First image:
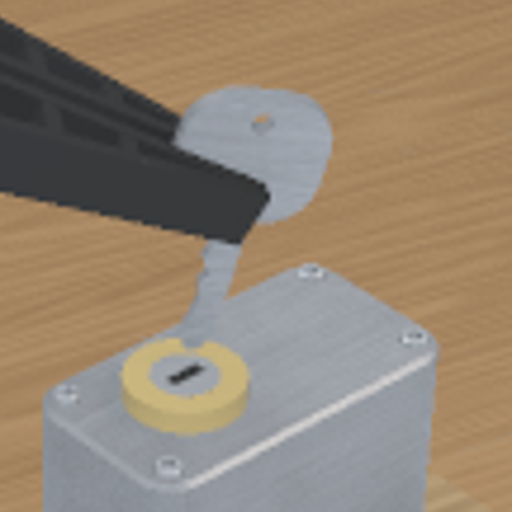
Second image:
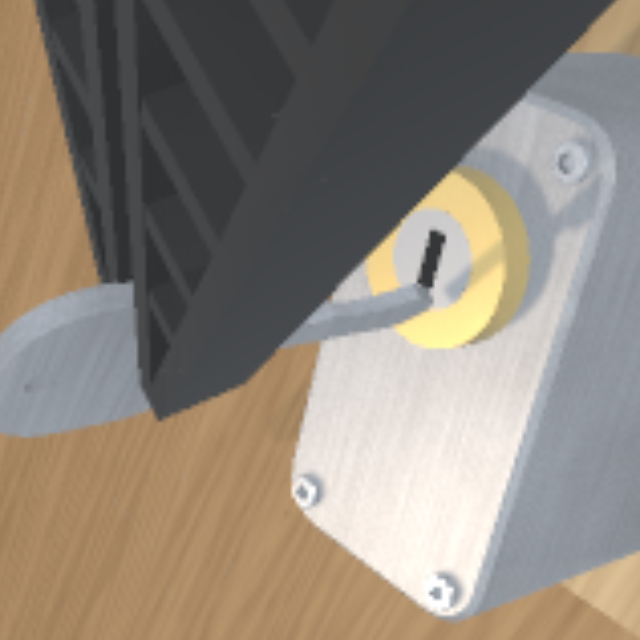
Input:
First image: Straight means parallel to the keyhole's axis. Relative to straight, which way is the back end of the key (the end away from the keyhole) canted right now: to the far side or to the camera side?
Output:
Camera side
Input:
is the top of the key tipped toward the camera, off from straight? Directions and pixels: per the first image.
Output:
yes
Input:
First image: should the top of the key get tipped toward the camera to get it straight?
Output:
no
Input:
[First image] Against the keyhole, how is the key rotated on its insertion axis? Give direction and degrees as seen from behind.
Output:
Clockwise 32°
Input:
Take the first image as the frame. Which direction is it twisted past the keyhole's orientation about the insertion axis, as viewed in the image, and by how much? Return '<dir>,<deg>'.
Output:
clockwise,32
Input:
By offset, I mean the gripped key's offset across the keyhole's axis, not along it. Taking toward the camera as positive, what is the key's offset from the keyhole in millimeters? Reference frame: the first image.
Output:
-5 mm
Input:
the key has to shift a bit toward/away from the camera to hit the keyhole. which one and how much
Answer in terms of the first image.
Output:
toward, 5 mm
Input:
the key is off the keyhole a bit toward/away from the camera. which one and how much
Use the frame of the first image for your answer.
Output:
away, 5 mm
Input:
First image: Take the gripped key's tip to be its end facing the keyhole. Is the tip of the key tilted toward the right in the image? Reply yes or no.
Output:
no
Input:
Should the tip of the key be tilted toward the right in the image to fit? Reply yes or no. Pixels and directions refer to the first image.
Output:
yes
